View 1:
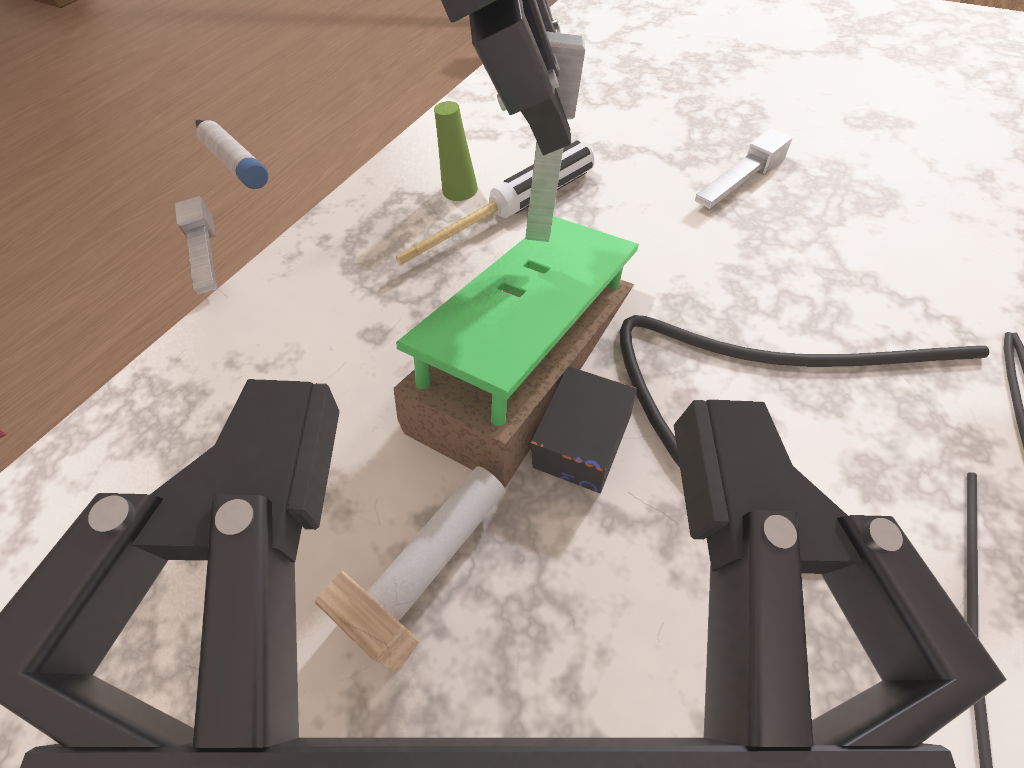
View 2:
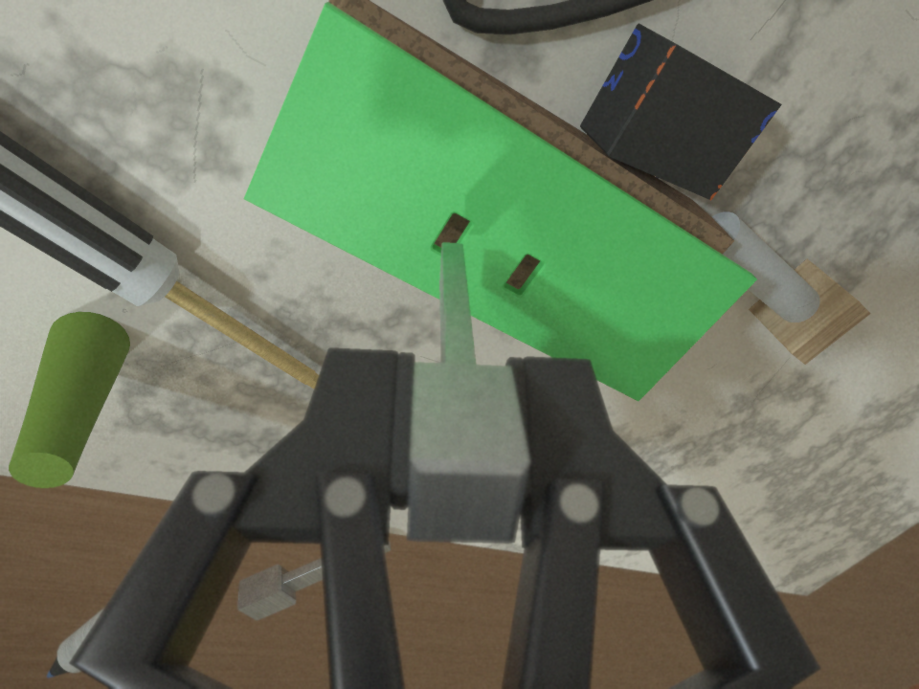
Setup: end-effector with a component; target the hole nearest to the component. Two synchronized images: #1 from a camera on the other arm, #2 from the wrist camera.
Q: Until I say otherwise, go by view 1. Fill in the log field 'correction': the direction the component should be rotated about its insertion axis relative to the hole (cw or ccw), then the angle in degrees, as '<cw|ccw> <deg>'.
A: cw 27
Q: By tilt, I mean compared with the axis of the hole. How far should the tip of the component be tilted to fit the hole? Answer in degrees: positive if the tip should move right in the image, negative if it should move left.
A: +2°
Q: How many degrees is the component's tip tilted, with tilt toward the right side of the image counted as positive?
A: -2°
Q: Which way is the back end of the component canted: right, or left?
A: It's canted right.
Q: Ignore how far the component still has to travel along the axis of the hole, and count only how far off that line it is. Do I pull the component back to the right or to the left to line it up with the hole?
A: right
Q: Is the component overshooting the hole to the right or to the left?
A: left
